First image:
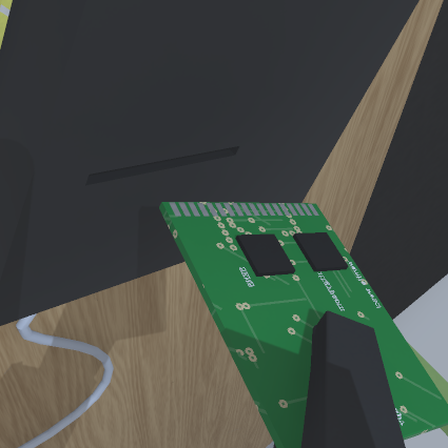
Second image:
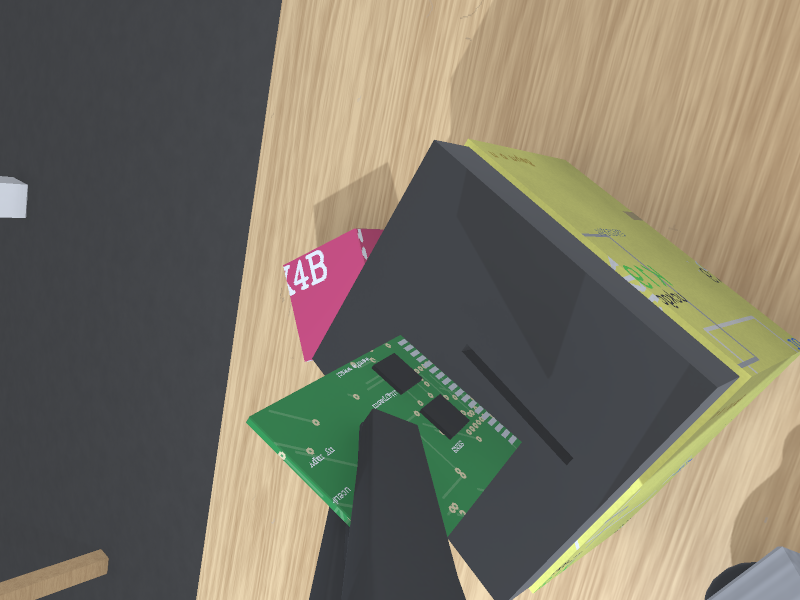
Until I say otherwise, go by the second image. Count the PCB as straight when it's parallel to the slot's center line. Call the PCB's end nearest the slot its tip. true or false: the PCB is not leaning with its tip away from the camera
false
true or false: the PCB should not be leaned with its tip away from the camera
true
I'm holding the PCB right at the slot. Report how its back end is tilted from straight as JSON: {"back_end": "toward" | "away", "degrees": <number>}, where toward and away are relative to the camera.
{"back_end": "toward", "degrees": 10}
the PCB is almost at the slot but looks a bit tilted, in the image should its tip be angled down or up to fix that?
its tip should be angled down.
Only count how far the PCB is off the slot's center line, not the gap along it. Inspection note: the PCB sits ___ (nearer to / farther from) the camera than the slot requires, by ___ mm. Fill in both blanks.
Farther from, 4.0 mm
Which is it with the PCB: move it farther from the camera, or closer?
Move it closer to the camera, 4.0 mm.
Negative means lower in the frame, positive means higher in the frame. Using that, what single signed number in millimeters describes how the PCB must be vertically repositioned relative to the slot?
-6.5 mm
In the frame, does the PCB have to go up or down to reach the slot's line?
It has to go down in the frame.
